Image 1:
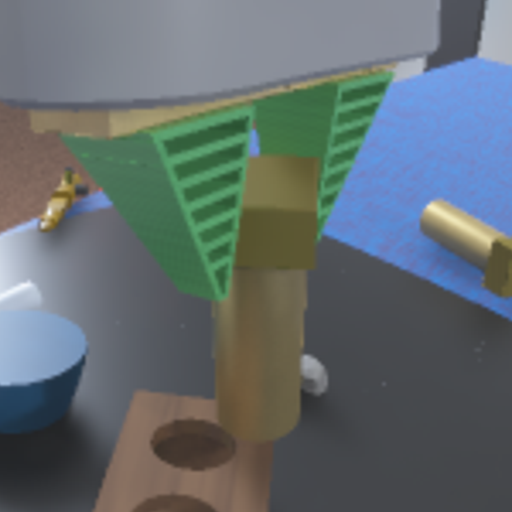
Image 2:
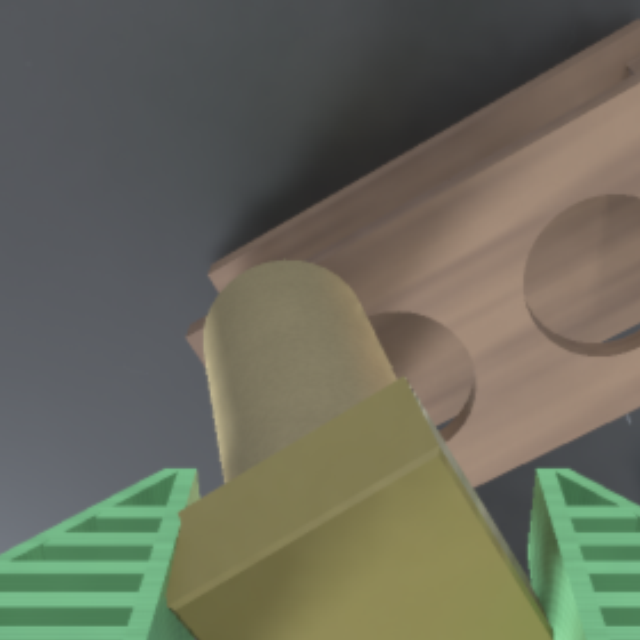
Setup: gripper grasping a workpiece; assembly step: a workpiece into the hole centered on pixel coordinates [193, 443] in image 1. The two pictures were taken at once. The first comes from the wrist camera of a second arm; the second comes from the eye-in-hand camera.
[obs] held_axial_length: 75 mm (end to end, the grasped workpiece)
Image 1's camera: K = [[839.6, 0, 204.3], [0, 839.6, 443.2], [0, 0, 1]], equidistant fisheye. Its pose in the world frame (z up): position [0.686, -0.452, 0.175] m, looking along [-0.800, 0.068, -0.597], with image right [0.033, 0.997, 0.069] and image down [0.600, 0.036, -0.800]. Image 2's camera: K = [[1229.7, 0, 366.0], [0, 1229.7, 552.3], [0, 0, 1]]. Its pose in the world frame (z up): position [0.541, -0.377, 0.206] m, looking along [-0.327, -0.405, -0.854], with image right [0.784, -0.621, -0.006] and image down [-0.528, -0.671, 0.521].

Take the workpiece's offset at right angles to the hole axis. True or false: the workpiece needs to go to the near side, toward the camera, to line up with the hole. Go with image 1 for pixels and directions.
True
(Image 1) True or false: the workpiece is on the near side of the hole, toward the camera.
False
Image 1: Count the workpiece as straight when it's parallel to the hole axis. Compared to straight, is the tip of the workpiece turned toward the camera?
No
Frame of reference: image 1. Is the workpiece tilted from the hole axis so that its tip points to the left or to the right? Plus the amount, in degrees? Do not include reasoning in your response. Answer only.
6° right
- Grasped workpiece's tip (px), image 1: (258, 416)
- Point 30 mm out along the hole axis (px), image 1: (200, 351)
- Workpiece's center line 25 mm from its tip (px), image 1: (258, 347)
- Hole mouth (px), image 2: (396, 387)
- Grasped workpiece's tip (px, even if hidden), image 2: (285, 337)
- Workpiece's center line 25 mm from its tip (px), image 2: (308, 410)
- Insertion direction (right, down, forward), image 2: [0.01, -0.52, 0.85]
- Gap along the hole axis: 6 mm
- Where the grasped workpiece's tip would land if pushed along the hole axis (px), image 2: (287, 322)
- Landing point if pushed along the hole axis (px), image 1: (255, 432)
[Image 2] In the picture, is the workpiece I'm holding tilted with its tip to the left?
Yes
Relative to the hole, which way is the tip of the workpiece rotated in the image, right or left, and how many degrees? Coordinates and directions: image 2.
Left, 10 degrees
